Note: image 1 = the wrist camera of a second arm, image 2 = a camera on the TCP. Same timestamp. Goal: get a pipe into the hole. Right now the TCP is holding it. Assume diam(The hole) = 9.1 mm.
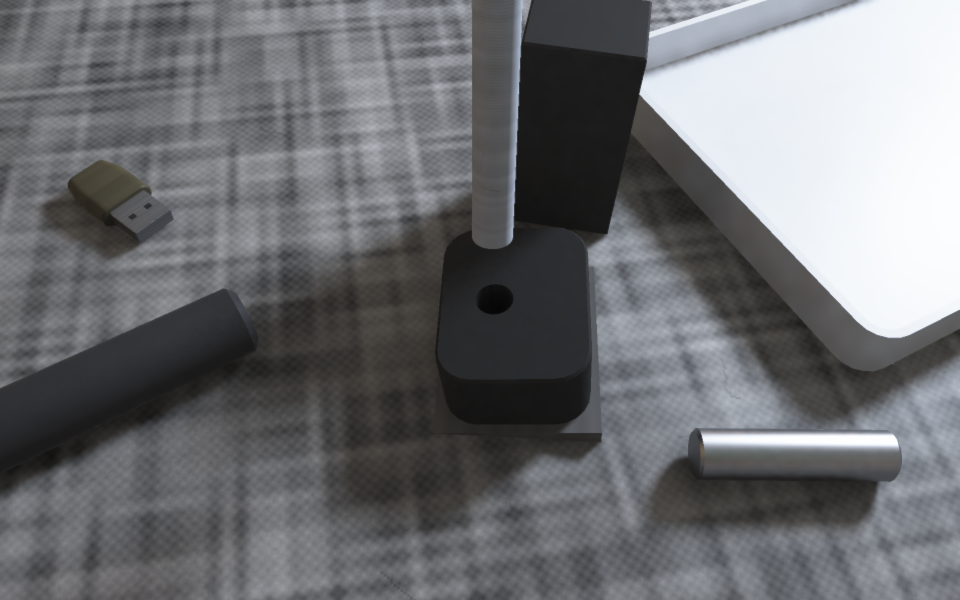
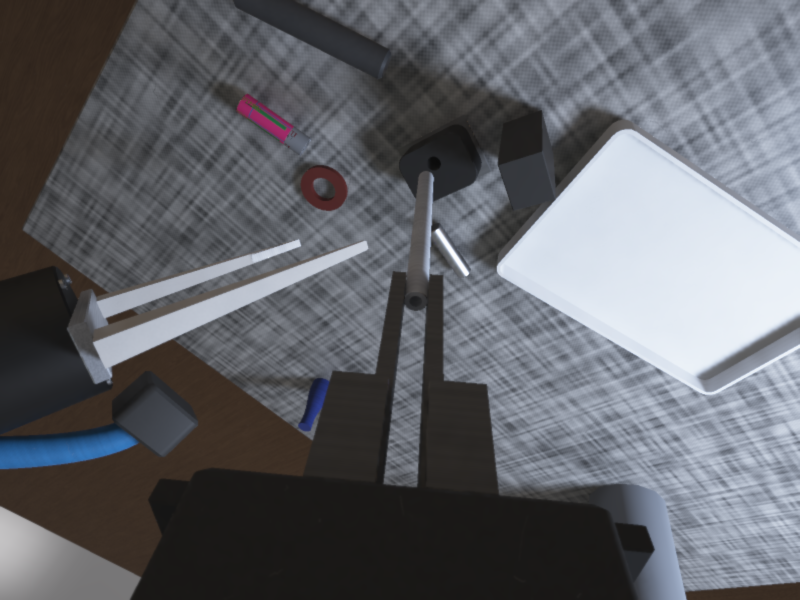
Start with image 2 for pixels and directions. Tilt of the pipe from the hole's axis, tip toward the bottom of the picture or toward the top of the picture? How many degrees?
1.1° down
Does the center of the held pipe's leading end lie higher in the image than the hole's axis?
no
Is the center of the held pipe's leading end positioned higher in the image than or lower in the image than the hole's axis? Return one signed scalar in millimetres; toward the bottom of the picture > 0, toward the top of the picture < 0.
1.4
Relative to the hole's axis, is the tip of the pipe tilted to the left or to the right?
left
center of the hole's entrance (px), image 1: [494, 299]
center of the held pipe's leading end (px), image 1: [492, 236]
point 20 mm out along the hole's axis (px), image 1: [487, 244]
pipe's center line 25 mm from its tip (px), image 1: [494, 136]
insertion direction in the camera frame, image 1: [0.09, 0.60, 0.80]
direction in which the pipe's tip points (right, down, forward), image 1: [-0.01, 0.73, 0.68]
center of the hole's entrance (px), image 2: [433, 163]
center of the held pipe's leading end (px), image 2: [425, 178]
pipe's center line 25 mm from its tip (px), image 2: [424, 193]
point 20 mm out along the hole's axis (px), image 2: [426, 174]
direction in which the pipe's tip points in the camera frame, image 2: [0.07, -0.55, 0.83]
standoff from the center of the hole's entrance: 23.3 mm
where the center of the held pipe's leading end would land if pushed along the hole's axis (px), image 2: [434, 165]
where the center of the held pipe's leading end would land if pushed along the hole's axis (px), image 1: [499, 300]
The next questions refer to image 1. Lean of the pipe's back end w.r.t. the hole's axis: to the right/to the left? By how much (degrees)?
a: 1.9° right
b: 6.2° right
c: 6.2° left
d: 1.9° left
b
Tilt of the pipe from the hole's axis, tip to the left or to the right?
left
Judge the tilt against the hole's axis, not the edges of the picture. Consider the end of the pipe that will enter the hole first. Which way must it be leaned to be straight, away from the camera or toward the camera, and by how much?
Away from the camera, 9.8°
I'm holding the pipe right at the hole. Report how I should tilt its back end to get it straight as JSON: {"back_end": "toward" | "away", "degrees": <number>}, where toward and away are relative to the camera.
{"back_end": "toward", "degrees": 9.8}
